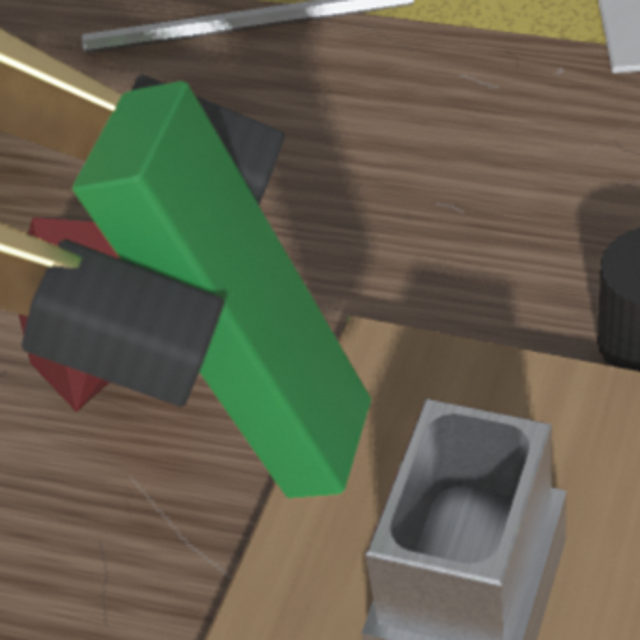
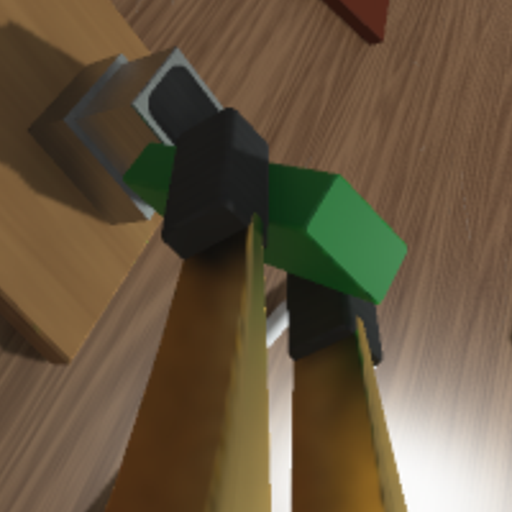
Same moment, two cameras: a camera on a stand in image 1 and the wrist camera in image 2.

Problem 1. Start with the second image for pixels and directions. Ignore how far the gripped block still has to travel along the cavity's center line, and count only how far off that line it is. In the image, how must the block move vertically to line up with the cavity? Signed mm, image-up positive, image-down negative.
+12 mm

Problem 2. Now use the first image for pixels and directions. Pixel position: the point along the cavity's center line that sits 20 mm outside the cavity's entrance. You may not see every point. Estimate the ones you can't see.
(454, 400)

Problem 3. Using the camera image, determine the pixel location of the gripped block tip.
(330, 447)

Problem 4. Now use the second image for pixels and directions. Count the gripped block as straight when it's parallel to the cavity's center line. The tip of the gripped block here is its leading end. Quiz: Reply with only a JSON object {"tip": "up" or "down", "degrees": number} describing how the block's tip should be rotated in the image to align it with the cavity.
{"tip": "down", "degrees": 10}

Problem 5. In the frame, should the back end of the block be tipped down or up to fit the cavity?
up

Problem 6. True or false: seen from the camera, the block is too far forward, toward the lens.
True

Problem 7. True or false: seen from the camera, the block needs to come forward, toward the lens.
False

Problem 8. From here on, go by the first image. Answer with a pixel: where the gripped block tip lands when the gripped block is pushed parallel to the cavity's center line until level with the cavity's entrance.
(333, 465)

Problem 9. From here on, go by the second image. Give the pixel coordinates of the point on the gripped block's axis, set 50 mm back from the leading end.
(324, 230)

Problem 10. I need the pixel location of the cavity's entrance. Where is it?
(192, 120)

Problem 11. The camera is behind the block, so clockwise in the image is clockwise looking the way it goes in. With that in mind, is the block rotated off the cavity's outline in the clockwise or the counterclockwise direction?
It's rotated off in the counterclockwise direction.

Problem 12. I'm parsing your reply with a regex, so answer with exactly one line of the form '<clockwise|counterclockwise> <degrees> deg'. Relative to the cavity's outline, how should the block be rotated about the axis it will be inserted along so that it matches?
clockwise 6 deg

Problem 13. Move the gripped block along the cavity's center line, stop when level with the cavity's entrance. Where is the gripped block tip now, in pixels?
(151, 189)

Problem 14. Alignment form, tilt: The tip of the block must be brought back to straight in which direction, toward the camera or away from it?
The tip must be brought back 15° toward the camera.

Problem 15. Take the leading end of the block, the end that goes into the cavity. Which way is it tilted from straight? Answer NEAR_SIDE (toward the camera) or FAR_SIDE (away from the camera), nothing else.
FAR_SIDE

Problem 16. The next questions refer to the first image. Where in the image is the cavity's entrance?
(461, 485)

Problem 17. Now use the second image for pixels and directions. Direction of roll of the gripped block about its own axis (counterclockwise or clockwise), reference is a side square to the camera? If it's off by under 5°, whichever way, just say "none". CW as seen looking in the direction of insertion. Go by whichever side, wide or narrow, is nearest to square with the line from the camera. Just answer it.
clockwise

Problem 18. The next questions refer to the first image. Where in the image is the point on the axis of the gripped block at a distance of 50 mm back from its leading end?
(161, 182)

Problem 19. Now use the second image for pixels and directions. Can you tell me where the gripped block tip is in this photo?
(165, 187)

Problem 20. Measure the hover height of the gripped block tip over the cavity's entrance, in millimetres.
4 mm

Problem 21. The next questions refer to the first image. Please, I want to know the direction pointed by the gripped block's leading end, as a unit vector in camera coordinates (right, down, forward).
[0.32, 0.66, 0.68]

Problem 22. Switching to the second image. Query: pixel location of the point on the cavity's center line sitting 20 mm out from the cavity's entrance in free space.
(258, 105)
